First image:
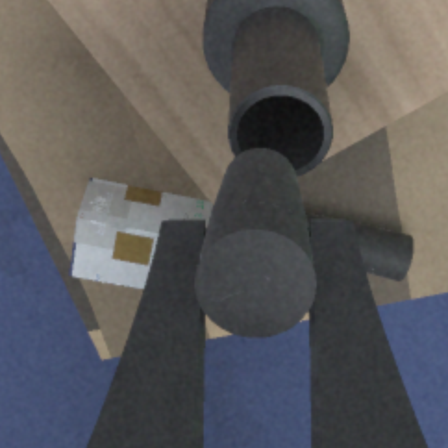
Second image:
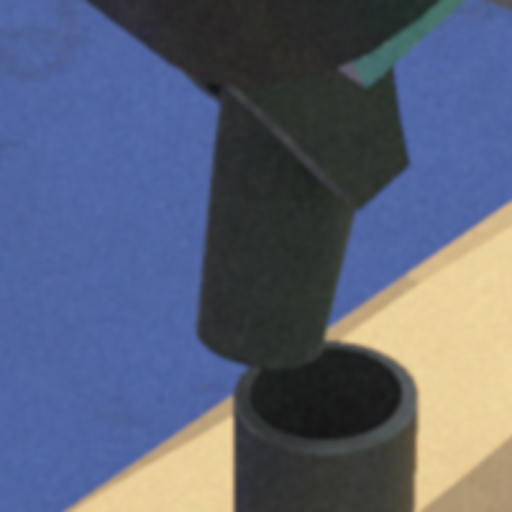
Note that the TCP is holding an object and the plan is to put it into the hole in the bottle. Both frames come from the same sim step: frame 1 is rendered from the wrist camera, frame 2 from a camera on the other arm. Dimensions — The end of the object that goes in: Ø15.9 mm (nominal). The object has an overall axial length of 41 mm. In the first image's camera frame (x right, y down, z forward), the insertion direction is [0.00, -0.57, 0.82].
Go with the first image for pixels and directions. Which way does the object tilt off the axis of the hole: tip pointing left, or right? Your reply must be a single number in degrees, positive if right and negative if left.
1

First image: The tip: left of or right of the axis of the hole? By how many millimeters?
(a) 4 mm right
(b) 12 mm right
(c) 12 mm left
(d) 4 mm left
d

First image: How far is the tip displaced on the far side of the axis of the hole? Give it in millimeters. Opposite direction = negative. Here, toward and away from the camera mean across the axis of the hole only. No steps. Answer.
6

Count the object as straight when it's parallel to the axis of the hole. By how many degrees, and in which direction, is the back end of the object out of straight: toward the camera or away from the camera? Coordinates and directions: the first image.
11°, toward the camera

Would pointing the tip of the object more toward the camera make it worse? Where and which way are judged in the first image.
No
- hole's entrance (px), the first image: (280, 135)
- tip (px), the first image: (260, 183)
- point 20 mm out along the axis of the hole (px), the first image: (283, 191)
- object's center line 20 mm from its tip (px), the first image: (258, 225)
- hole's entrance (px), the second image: (326, 392)
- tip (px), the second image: (259, 336)
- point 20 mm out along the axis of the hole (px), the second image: (328, 234)
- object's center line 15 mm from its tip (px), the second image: (281, 207)
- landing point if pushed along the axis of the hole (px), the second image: (259, 395)
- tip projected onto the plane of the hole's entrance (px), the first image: (260, 163)

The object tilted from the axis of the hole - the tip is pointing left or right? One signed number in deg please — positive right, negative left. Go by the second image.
-8

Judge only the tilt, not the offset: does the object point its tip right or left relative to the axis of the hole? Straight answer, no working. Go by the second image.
left
